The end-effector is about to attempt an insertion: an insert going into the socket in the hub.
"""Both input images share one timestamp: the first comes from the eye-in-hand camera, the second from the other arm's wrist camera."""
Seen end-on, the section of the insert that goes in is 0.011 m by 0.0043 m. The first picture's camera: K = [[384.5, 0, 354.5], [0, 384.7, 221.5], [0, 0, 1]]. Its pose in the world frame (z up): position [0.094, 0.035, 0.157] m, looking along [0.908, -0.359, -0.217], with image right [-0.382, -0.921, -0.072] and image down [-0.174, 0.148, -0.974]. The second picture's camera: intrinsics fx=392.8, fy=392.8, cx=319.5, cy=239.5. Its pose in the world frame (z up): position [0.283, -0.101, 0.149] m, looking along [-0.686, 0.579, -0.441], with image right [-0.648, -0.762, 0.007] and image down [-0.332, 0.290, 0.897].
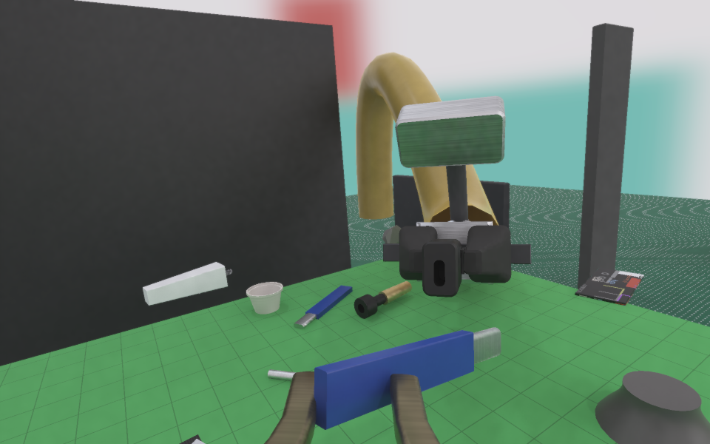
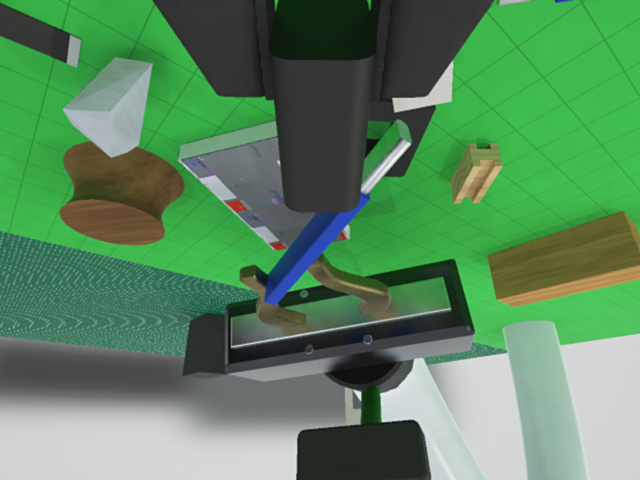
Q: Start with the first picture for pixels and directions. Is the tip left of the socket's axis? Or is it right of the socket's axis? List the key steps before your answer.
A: Tip at (496, 341), socket at (439, 273)
Gap along the axis ≈ 7.7 mm
Pushed straight in, it lands at (495, 335)
Its miss has a component of 56.3 px right
Scale that way ≈ 2.44 px/mm
Offset = 56.3 / 2.44 = 23.1 mm
Answer: right

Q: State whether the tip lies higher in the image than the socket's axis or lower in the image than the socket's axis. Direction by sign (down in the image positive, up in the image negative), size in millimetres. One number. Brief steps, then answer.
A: Tip at (496, 341), socket at (439, 273)
Gap along the axis ≈ 7.7 mm
Pushed straight in, it lands at (495, 335)
Its miss has a component of 59.0 px down in the image
Scale that way ≈ 2.34 px/mm
Offset = 59.0 / 2.34 = 25.2 mm
Answer: 25.2

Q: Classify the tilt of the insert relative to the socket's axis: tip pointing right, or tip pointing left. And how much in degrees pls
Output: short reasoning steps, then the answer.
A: Tip at (496, 341)
50 mm back along its center line: (415, 367)
If it were straight, that would be at (502, 394)
The difference has a component of 88.5 px left
At about 3.54 px/mm, that's 88.5 / 3.54 = 25.0 mm
Its rear end leans asin(25.0 / 50) = 30° that way, so its tip points right
Answer: right, 30 deg

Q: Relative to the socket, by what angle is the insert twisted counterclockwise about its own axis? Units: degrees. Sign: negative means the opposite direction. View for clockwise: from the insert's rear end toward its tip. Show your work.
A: Across its tip, its midline runs from (496, 327) to (496, 354)
Matched to the socket, that would run from (496, 328) to (496, 354)
So it's rolled about 1° counterclockwise
Answer: 1

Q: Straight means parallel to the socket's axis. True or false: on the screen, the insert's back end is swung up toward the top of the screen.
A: True
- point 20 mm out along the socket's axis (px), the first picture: (433, 279)
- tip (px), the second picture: (404, 131)
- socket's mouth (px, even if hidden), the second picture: (321, 169)
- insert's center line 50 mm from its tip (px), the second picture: (315, 237)
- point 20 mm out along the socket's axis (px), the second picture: (321, 229)
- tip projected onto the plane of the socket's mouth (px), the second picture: (409, 105)
